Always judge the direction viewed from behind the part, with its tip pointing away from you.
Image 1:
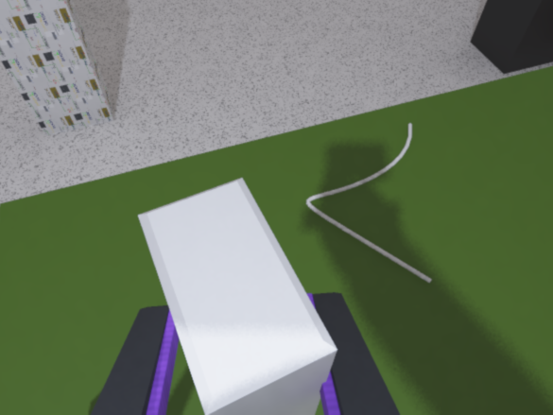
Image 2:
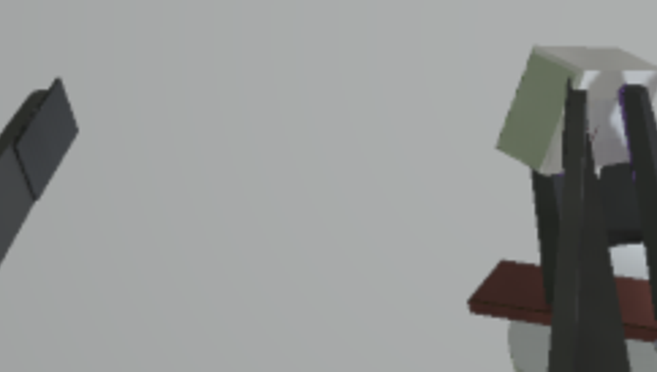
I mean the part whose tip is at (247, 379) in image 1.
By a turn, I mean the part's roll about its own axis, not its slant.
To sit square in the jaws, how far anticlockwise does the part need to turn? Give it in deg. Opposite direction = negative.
-21
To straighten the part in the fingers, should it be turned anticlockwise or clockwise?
Clockwise
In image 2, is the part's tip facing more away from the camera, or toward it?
Toward
